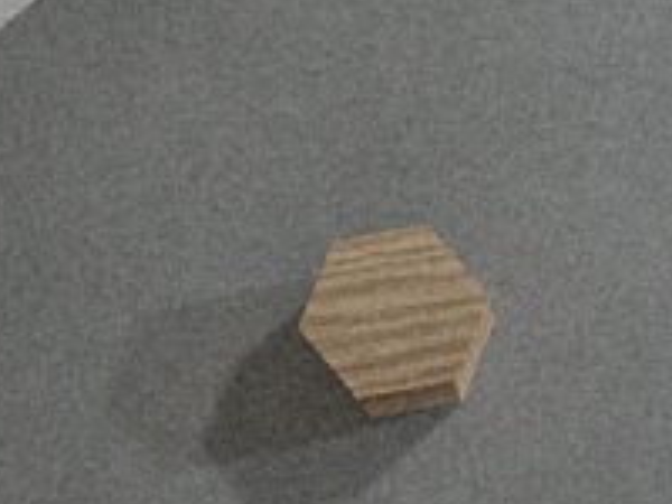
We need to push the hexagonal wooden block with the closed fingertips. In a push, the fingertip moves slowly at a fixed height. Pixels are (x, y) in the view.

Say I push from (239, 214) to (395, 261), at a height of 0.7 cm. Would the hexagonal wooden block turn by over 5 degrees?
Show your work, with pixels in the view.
In the view, it goes mostly right.
The center of mass is at (399, 323). Projected to the push's height, it's at (401, 327).
The push's line passes above the center of mass.
Pushing right, above the center of mass, turns it clockwise.
Answer: Yes.
